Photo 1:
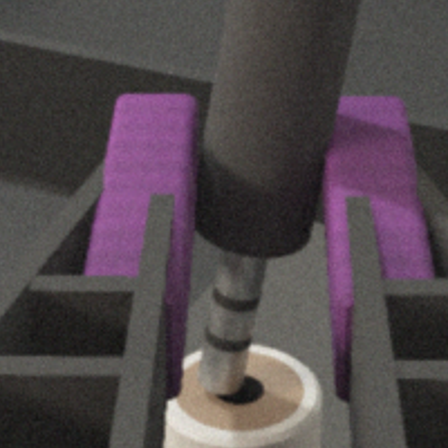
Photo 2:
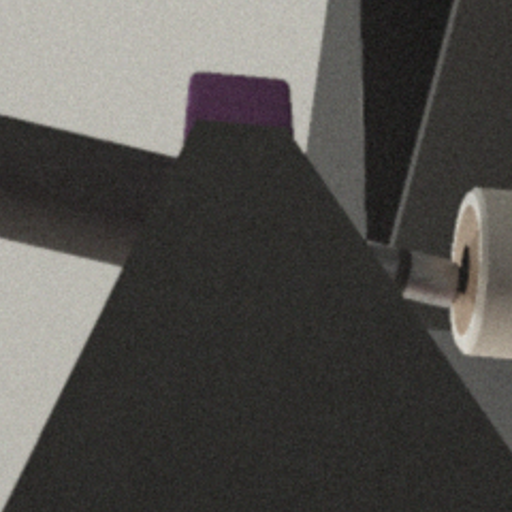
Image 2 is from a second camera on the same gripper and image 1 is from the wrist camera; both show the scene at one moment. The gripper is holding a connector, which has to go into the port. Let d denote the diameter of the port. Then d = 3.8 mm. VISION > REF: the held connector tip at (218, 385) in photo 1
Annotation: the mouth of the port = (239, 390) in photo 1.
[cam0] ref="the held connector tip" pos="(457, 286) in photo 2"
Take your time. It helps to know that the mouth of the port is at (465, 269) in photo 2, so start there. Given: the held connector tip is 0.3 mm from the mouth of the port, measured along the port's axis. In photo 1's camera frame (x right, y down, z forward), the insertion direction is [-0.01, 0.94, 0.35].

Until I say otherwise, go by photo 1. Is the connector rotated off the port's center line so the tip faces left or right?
Left
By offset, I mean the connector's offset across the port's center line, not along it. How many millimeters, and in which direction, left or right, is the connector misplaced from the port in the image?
1.5 mm, left
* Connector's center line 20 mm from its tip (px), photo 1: (264, 151)
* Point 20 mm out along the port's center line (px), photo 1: (240, 152)
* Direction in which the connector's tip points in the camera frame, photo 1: [-0.17, 0.92, 0.35]
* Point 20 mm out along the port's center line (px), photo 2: (200, 245)
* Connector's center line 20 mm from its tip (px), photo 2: (201, 224)
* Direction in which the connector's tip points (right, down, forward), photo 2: [0.97, 0.25, 0.08]
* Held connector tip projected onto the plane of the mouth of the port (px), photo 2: (462, 286)
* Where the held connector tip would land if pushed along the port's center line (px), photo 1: (218, 389)
